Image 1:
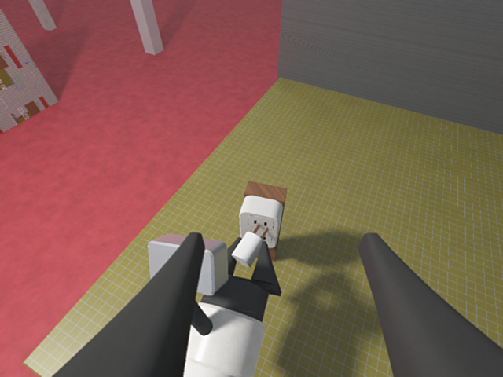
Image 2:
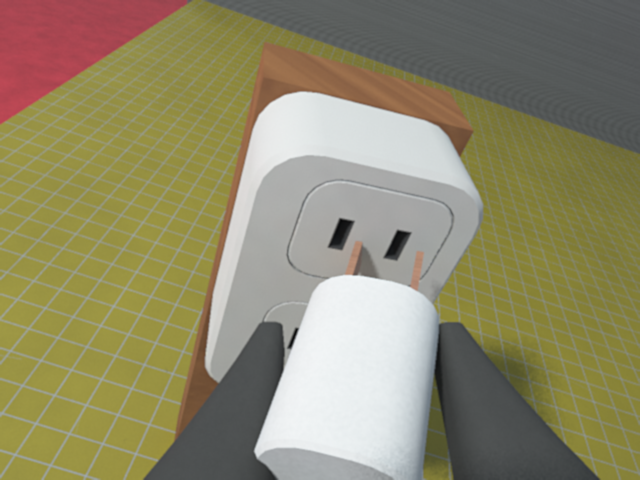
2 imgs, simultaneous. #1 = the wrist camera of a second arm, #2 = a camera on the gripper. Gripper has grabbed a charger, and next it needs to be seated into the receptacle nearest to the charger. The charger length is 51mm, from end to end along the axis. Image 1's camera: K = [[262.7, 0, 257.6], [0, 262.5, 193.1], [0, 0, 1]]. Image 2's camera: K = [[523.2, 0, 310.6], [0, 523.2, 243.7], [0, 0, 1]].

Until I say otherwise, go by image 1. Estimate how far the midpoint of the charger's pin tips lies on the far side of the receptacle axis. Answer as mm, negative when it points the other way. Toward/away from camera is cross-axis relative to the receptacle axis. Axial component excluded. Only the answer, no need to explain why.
0.9
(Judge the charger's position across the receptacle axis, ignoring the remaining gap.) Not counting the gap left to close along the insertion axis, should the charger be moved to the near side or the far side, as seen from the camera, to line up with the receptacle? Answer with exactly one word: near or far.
near
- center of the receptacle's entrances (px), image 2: [369, 240]
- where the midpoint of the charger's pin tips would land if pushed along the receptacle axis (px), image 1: [263, 224]
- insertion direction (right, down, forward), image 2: [-0.06, -0.64, 0.77]
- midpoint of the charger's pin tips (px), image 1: [263, 226]
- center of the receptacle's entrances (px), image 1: [260, 223]
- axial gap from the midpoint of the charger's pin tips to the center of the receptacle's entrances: 2.4 mm
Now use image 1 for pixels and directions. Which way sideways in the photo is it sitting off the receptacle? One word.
right
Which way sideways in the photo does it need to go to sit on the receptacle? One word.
left
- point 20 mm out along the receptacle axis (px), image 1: [256, 237]
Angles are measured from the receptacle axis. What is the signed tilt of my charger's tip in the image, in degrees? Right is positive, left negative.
16.3°
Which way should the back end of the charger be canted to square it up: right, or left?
It should be canted right.
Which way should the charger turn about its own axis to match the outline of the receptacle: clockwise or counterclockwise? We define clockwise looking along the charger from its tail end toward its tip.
clockwise
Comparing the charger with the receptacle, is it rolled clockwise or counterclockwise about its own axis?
counterclockwise
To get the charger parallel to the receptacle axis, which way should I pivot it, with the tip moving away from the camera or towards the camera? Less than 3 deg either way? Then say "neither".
away
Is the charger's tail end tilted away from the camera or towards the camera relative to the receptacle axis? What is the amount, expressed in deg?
away, 9.2 deg
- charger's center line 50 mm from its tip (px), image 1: [241, 260]
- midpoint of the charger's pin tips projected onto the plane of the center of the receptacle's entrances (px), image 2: [386, 249]
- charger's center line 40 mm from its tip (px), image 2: [348, 425]
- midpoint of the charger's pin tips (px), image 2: [388, 256]
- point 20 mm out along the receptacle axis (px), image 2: [385, 309]
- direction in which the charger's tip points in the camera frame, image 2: [0.26, -0.64, 0.72]
